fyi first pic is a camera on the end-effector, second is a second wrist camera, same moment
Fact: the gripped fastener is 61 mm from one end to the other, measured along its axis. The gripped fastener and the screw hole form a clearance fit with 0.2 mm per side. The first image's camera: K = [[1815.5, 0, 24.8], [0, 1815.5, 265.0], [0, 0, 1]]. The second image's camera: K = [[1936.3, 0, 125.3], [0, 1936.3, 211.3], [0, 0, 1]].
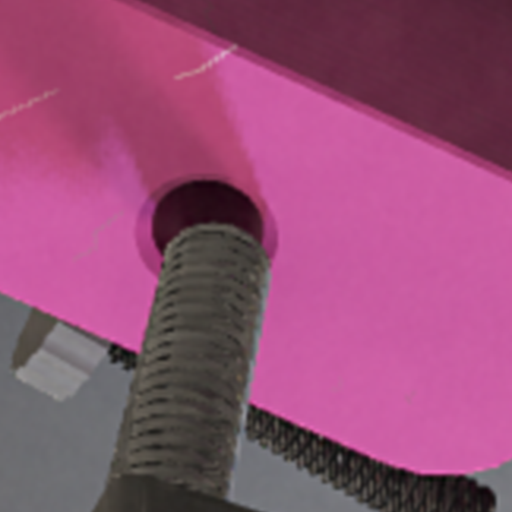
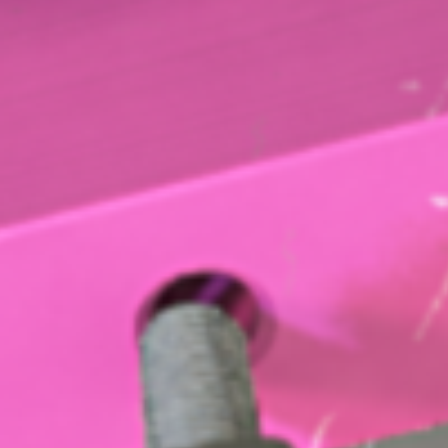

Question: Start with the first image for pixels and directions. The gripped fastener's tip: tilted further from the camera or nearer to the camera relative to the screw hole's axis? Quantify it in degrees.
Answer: nearer, 8°
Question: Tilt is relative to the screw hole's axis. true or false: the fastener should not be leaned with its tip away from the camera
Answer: false
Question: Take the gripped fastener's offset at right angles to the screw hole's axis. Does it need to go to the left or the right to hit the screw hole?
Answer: left
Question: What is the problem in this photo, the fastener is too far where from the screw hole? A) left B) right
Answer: B
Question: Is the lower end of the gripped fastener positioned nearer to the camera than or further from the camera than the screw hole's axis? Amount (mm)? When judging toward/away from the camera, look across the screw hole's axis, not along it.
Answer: further, 0.7 mm
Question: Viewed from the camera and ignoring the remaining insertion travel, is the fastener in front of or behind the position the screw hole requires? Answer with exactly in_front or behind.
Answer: behind
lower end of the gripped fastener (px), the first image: [218, 263]
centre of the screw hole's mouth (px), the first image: [206, 236]
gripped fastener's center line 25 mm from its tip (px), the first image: [176, 456]
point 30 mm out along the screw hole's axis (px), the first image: [177, 428]
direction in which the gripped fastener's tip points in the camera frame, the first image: [0.22, -0.62, 0.76]
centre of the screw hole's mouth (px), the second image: [205, 326]
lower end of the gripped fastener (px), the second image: [191, 351]
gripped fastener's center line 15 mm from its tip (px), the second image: [202, 436]
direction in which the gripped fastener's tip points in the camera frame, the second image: [-0.03, -0.40, 0.92]
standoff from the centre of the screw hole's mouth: 3.4 mm
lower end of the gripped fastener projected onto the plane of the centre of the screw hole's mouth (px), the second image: [188, 329]
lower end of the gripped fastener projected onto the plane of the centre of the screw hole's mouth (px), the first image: [220, 245]
